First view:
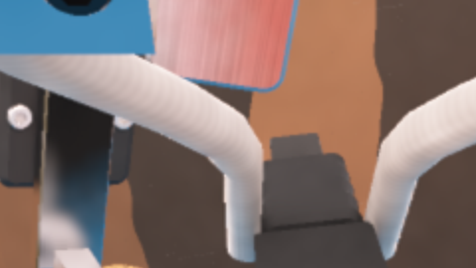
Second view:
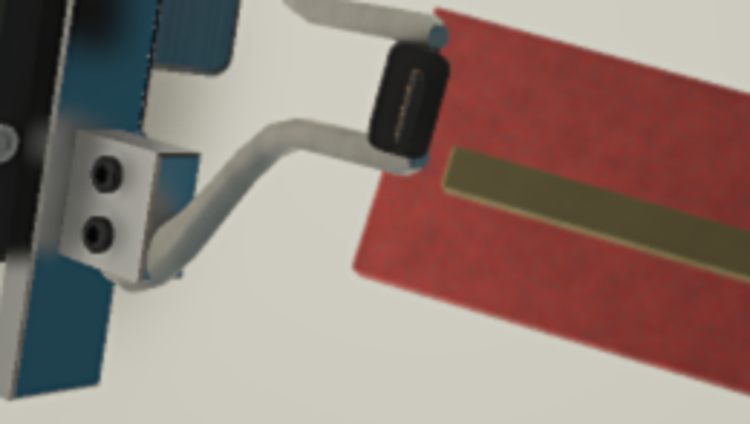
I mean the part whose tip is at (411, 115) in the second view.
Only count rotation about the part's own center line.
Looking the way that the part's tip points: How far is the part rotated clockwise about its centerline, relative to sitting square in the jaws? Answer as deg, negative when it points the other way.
-6.4
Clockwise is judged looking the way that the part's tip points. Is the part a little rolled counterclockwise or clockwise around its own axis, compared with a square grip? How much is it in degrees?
counterclockwise, 6.4°
